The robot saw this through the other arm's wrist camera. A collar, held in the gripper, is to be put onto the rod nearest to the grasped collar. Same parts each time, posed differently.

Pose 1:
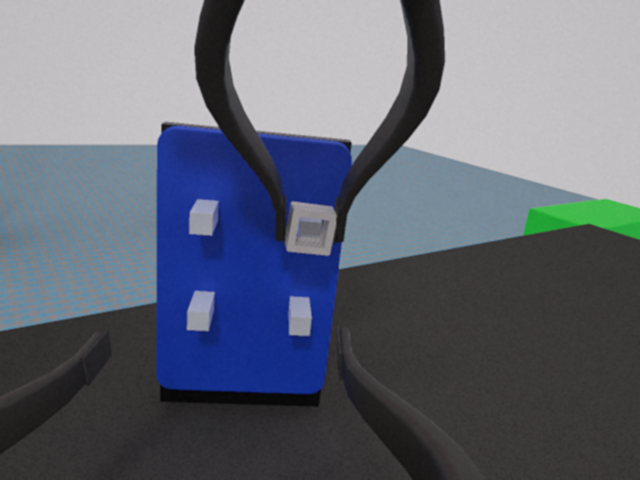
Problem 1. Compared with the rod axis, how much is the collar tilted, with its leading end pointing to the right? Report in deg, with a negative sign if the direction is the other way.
-5
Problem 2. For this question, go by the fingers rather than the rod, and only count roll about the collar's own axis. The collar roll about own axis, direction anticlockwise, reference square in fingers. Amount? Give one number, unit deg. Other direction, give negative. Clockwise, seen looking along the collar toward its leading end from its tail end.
-8
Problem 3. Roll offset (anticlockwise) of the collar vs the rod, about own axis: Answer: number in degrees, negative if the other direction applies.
-4
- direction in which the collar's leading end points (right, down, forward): [-0.18, -0.36, 0.92]

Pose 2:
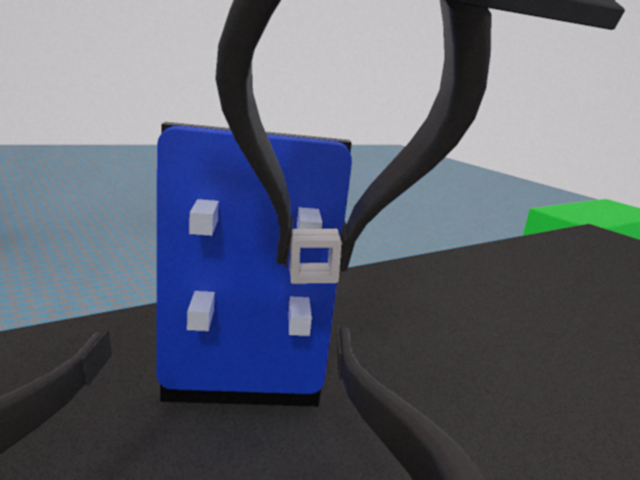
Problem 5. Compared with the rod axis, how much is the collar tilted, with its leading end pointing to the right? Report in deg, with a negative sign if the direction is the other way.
-1
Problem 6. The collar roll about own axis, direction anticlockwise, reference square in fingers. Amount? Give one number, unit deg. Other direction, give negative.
6
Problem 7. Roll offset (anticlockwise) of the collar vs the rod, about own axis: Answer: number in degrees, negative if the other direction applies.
4
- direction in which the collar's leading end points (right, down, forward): [-0.12, -0.43, 0.89]

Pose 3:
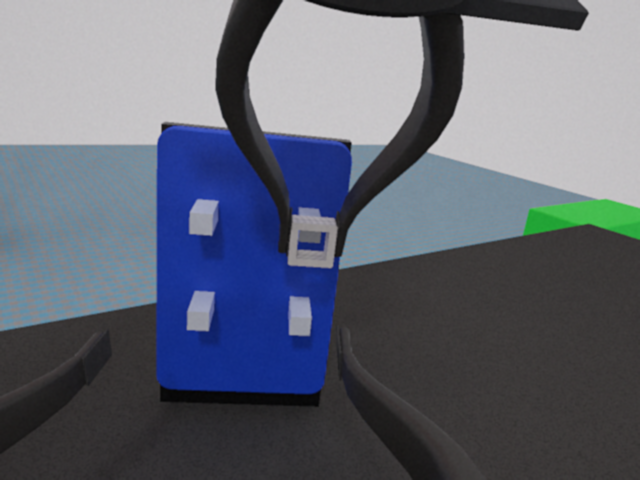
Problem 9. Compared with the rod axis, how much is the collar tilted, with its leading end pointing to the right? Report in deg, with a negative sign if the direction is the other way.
0
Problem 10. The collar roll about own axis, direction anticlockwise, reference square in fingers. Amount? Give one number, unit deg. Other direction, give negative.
0
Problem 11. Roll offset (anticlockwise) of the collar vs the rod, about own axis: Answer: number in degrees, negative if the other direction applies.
0
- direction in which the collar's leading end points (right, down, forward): [-0.09, -0.32, 0.94]

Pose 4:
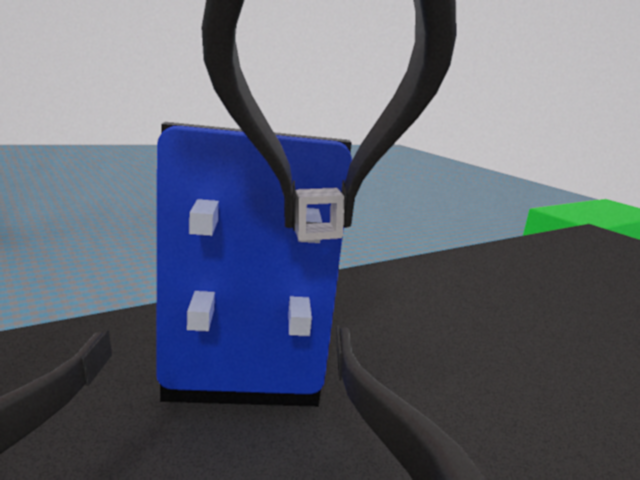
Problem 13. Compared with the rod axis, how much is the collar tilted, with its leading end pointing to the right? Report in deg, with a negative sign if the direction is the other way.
-7
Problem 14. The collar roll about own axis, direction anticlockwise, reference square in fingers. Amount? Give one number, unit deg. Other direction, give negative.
0
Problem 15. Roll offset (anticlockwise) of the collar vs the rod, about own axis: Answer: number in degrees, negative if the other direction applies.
5
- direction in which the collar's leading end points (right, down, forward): [-0.22, -0.37, 0.90]

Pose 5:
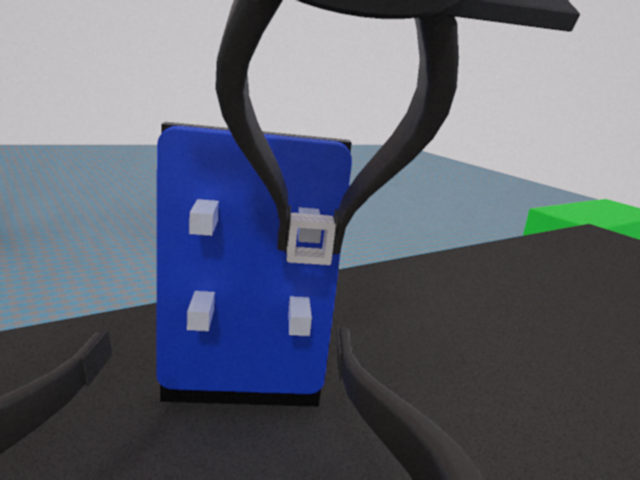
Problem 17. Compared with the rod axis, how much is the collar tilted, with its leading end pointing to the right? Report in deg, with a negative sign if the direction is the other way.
0
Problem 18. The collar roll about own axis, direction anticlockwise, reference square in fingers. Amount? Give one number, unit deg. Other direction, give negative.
0
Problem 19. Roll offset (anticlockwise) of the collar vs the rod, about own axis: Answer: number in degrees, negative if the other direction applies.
0
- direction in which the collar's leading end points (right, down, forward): [-0.09, -0.33, 0.94]

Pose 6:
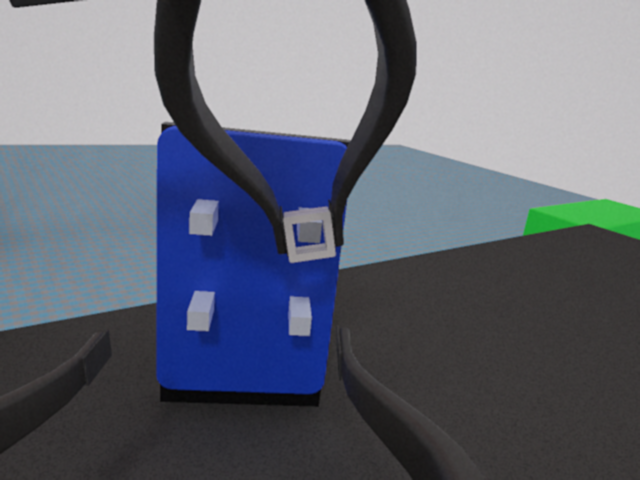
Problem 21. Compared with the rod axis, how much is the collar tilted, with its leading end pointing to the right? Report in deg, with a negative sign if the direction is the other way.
-1
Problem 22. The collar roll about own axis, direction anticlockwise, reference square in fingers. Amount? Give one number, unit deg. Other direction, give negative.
0
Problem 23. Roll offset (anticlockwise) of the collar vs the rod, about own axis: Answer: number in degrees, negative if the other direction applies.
13
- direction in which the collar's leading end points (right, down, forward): [-0.09, -0.23, 0.97]

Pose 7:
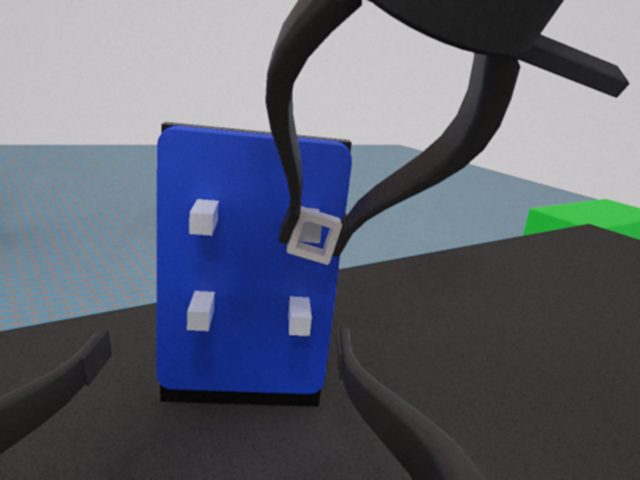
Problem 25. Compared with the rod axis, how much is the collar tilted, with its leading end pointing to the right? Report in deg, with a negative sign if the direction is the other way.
2
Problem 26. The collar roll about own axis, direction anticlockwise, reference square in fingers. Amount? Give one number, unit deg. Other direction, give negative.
0
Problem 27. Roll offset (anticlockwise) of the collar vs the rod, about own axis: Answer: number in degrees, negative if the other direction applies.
-12
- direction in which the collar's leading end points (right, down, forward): [-0.05, -0.25, 0.97]
